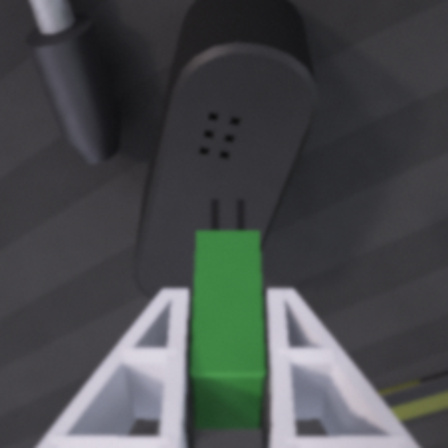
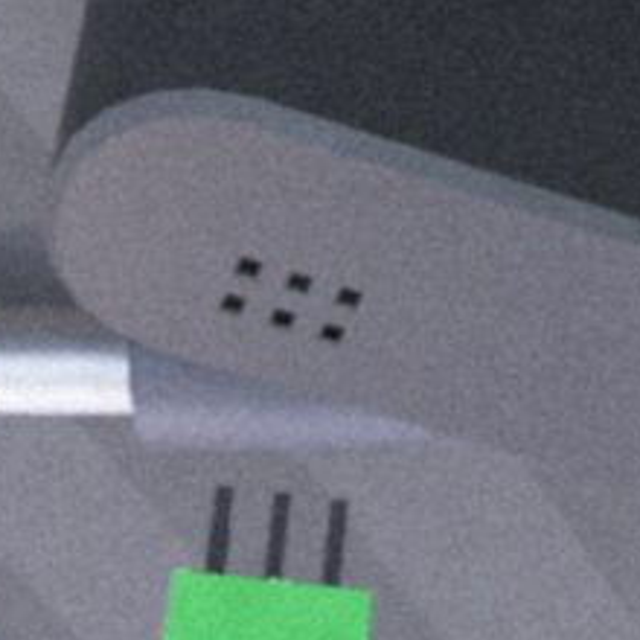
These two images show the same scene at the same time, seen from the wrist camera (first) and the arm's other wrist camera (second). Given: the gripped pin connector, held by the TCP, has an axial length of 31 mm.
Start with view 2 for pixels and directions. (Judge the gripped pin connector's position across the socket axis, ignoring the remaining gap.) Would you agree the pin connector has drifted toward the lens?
Yes
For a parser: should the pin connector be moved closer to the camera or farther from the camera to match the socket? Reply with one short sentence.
It should be moved farther from the camera.
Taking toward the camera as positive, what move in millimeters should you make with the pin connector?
-1.4 mm
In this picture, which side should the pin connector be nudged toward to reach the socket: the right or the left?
It should be nudged toward the left.
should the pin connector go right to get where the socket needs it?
no
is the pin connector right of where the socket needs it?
yes
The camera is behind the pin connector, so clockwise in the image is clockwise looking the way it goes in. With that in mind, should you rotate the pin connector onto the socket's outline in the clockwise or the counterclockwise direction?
Rotate it in the clockwise direction.
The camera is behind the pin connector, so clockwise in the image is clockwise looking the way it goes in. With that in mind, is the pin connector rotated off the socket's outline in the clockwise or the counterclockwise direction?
It's rotated off in the counterclockwise direction.
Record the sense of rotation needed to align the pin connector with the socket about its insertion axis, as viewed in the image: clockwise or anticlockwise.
clockwise
